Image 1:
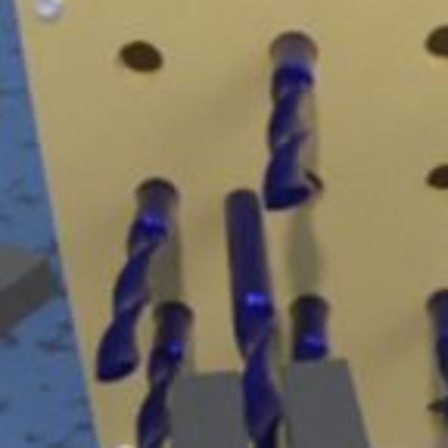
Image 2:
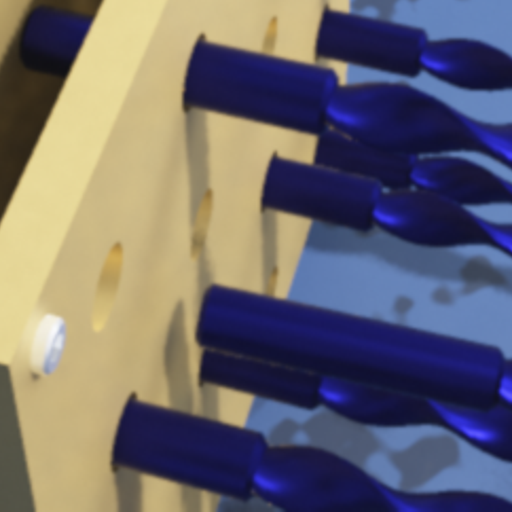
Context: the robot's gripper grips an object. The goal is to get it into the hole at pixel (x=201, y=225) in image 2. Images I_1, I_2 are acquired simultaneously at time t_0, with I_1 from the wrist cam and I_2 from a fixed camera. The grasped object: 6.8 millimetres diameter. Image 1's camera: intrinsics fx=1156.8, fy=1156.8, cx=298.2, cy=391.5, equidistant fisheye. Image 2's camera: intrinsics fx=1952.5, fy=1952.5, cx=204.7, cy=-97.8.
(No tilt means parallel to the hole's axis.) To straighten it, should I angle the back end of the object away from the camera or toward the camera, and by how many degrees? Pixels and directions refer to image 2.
Toward the camera, 8 degrees

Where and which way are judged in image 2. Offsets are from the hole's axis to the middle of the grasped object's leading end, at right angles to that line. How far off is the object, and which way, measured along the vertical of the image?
8.9 mm toward the bottom

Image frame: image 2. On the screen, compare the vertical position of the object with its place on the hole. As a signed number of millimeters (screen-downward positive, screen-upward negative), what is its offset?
+8.9 mm

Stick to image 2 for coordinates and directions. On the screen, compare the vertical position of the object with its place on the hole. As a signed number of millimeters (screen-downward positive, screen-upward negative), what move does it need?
-8.9 mm

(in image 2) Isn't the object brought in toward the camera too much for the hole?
Yes

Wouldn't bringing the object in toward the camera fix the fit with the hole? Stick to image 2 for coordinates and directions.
No
